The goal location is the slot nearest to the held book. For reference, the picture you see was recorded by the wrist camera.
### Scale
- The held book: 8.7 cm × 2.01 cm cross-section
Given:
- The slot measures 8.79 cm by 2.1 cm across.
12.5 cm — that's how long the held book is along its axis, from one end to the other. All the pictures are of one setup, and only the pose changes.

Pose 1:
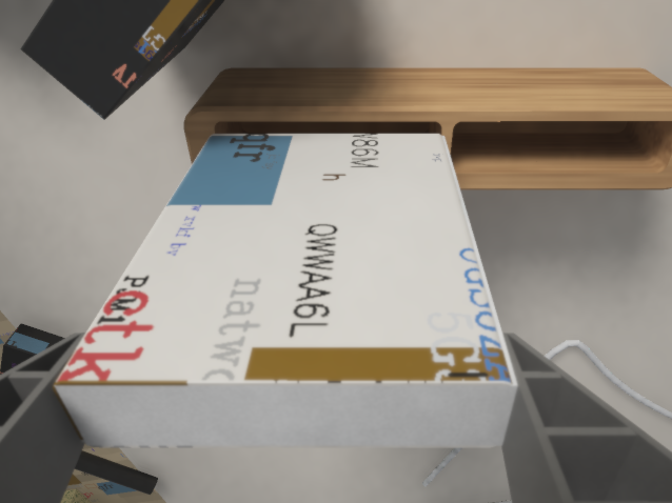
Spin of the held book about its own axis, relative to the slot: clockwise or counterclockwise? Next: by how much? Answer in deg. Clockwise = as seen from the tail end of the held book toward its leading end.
0°
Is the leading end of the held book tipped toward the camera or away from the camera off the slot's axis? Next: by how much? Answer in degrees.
0°
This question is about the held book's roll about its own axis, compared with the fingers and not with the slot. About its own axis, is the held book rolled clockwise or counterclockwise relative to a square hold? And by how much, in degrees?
0°

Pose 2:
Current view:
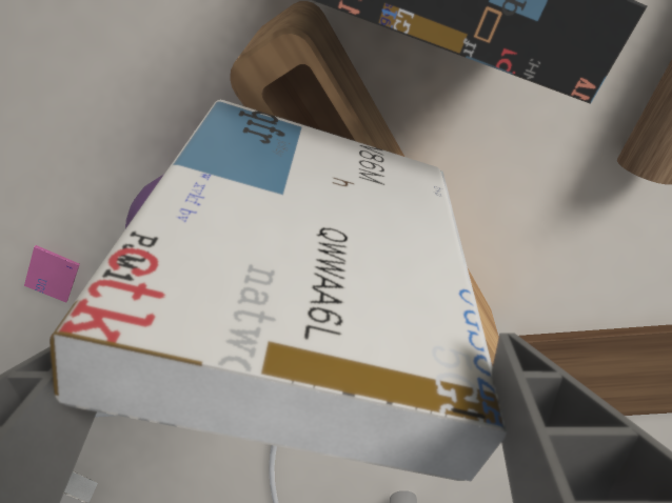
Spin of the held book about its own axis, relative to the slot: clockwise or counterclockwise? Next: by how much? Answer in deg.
counterclockwise, 42°
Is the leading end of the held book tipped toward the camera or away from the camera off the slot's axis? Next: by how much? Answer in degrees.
0°
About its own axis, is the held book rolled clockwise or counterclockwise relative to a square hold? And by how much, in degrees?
clockwise, 18°

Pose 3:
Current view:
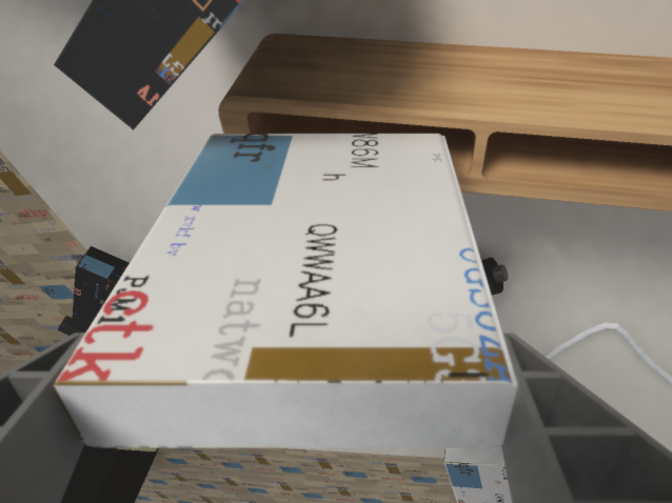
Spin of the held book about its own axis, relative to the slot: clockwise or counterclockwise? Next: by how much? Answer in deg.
0°
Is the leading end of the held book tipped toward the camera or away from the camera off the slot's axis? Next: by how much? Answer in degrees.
away, 15°
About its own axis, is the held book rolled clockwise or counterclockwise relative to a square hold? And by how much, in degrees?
0°
